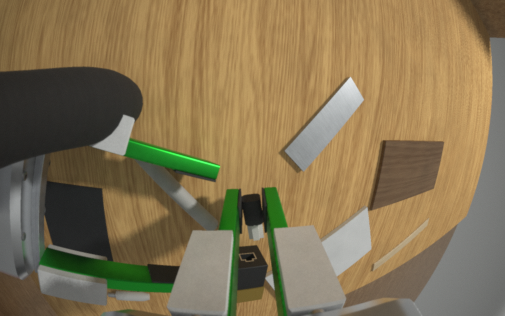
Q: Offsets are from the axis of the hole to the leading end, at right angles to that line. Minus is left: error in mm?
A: 4.8 mm

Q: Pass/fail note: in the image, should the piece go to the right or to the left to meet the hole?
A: To the left

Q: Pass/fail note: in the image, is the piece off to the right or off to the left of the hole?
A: Off to the right

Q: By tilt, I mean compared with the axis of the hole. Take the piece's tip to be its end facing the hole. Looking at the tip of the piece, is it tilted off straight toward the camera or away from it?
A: Away

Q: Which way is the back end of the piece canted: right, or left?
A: It's canted left.
